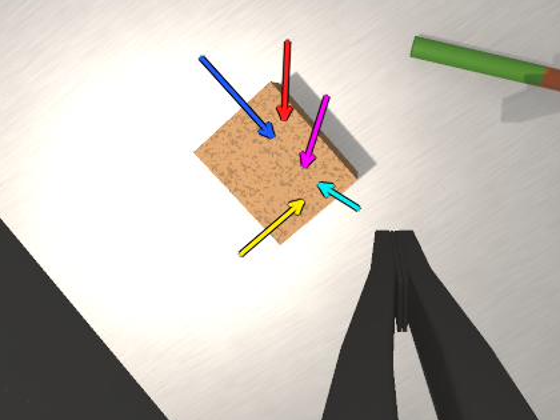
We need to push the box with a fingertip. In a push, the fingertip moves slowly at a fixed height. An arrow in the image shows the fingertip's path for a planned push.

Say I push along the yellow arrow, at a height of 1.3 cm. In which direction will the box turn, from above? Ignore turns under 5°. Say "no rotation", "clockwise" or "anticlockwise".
anticlockwise
